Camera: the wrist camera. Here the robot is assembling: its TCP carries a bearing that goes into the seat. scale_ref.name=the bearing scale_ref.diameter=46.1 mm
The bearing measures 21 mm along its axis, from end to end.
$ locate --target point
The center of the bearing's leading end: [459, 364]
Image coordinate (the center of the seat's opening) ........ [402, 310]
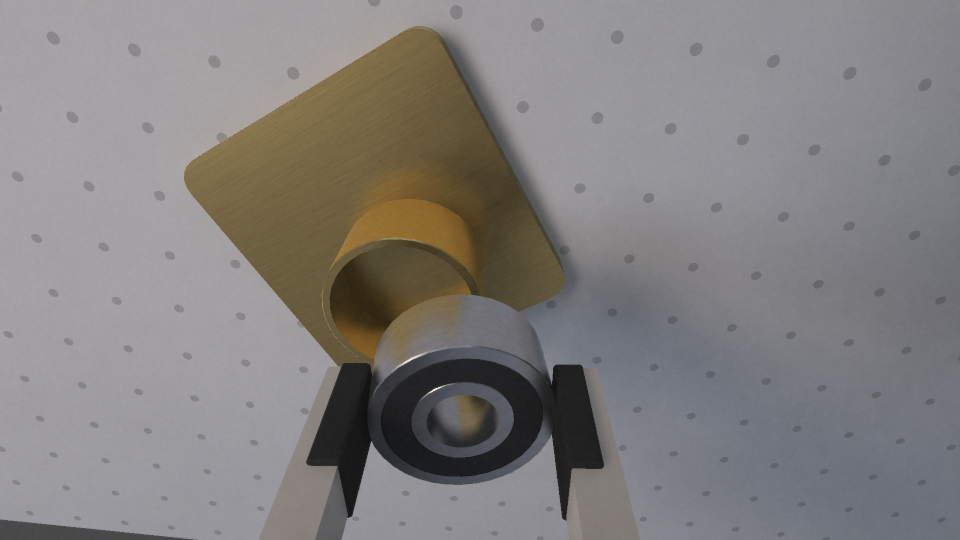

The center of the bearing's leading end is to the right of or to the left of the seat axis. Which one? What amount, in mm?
Right, 19.6 mm
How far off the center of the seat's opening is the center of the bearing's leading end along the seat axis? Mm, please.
28.6 mm
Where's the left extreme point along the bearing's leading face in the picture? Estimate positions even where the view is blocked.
[375, 356]
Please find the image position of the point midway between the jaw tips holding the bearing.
[462, 390]
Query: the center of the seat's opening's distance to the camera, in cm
17.6 cm
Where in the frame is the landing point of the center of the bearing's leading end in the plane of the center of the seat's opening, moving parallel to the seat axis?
[464, 306]
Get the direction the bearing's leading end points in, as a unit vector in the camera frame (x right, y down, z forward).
[-0.07, -0.50, 0.86]
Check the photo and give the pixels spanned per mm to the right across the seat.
3.1
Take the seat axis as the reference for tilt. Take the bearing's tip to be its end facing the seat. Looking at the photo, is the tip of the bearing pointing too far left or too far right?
It's pointing too far left.
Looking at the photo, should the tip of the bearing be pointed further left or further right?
It should be pointed further right.
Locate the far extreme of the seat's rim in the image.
[394, 365]
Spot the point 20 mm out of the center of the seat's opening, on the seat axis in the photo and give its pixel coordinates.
[392, 348]
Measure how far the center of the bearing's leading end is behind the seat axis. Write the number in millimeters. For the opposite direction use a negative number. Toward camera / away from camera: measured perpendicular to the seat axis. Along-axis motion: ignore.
-5.2
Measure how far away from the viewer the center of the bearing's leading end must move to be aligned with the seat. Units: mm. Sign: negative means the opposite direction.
5.2
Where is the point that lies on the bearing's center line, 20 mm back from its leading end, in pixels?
[462, 418]
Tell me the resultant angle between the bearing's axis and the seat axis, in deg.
5°
